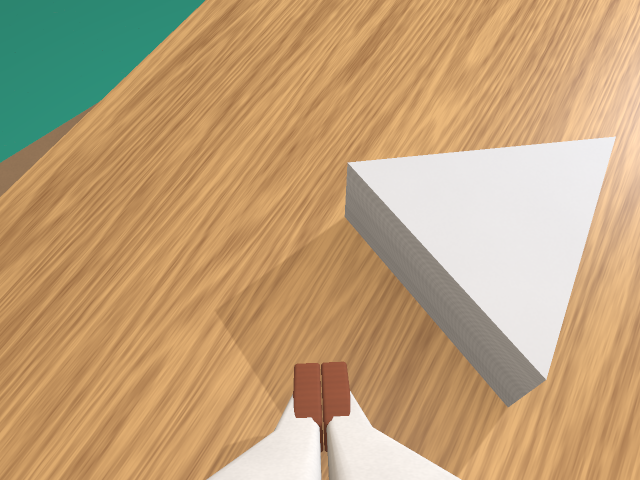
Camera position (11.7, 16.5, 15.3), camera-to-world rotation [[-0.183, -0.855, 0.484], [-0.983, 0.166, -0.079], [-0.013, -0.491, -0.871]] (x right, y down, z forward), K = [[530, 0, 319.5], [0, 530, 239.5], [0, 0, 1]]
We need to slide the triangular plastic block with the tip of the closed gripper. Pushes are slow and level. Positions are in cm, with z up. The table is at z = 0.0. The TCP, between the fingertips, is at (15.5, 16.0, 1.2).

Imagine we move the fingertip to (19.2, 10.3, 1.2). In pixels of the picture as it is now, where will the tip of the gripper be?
(477, 224)

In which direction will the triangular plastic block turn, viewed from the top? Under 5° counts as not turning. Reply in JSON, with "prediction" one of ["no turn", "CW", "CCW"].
{"prediction": "CW"}

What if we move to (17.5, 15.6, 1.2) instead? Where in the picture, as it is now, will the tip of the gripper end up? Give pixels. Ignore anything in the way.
(320, 306)

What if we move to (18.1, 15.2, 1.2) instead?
(330, 285)

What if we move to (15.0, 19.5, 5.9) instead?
(130, 368)
